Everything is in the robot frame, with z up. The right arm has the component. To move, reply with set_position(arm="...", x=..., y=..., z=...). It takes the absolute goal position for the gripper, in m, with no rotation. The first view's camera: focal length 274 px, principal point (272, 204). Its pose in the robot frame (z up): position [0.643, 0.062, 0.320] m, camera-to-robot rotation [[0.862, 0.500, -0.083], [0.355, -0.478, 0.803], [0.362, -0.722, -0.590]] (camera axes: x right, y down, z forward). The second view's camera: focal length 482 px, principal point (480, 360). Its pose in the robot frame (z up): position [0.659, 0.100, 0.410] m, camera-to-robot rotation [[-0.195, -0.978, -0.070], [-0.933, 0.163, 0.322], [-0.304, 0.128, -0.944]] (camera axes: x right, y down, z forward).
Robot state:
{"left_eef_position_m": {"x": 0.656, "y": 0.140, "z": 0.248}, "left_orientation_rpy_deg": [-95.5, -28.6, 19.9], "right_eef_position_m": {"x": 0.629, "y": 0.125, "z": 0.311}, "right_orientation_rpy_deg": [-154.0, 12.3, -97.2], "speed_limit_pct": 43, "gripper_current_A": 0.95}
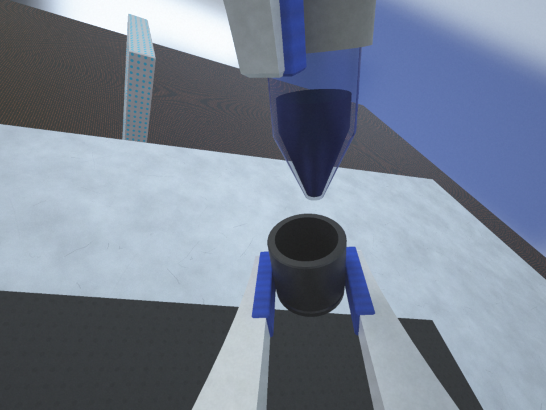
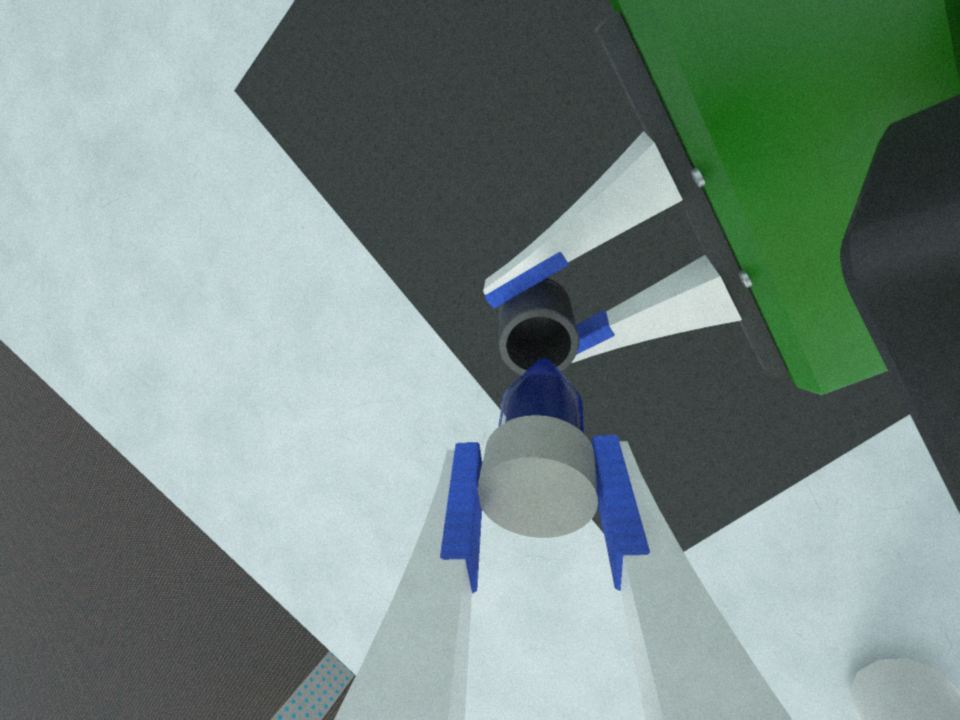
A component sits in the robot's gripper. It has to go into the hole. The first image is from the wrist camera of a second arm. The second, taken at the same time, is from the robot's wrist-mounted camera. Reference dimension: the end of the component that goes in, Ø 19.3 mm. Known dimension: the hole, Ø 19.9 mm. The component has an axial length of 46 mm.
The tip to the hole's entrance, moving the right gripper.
set_position(arm="right", x=0.634, y=0.129, z=0.294)
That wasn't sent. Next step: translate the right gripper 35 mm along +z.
set_position(arm="right", x=0.629, y=0.125, z=0.346)
